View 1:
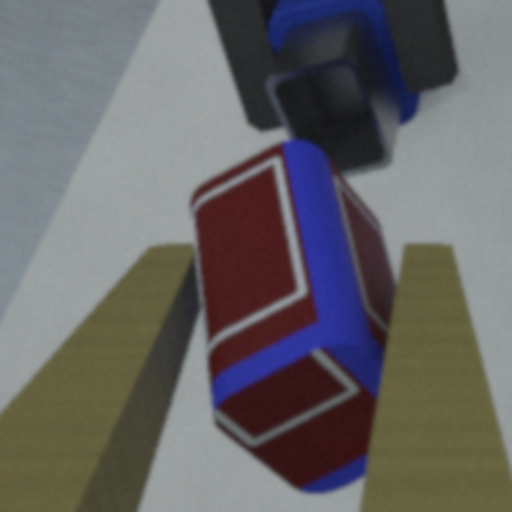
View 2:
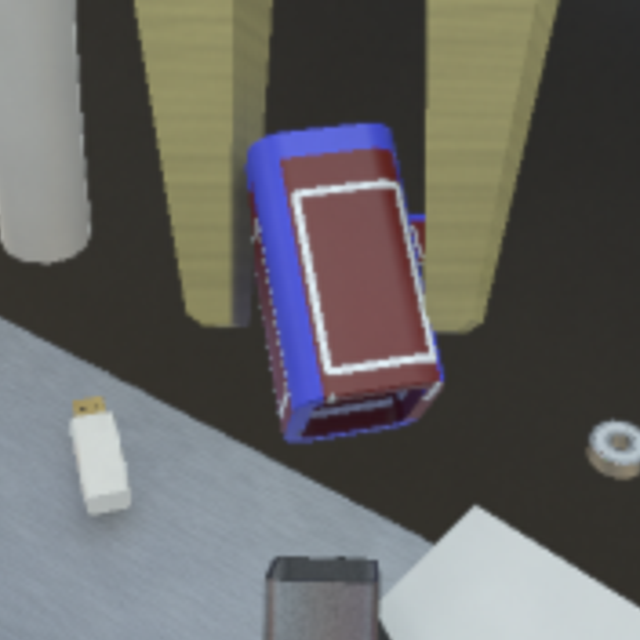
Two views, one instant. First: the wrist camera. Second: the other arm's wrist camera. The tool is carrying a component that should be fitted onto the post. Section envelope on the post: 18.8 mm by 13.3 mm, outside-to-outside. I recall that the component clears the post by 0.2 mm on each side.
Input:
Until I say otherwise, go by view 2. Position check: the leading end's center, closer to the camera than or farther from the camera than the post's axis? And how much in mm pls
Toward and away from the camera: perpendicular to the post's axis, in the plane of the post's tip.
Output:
farther, 2.1 mm

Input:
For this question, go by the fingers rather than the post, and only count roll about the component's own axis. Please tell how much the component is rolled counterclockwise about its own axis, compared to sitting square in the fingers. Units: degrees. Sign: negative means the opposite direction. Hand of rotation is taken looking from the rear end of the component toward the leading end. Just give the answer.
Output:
23.4

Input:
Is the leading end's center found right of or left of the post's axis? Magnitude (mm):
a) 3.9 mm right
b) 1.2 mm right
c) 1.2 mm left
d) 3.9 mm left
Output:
a

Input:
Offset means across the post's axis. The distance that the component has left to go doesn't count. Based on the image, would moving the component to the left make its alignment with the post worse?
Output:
No

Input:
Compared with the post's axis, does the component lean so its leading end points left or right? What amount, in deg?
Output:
right, 12.5 degrees

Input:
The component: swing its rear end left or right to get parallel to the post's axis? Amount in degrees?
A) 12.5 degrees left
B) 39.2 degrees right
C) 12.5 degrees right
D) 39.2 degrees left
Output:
C

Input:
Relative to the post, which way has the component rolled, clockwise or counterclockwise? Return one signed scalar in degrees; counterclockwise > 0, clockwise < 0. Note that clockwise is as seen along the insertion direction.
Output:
8.7

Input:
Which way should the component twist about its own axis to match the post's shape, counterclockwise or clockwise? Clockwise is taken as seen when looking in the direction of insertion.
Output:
clockwise

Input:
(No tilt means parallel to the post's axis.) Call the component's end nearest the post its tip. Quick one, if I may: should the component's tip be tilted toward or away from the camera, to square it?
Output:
Away

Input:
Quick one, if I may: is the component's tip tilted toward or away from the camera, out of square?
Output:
Toward
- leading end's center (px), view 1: (288, 216)
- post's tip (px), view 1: (330, 123)
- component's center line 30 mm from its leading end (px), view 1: (324, 399)
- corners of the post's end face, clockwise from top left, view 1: (261, 78), (351, 54), (396, 165), (311, 186)
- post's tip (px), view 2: (324, 569)
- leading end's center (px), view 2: (361, 414)
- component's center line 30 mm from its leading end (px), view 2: (318, 191)
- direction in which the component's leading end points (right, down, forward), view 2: [0.19, 0.94, -0.29]
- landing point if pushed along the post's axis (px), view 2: (356, 567)
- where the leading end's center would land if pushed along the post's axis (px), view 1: (310, 142)

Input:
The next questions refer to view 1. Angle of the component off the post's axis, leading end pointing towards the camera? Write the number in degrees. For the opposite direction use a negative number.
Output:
4.3

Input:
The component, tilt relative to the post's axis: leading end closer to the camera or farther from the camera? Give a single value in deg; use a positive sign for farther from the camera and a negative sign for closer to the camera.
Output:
-4.3
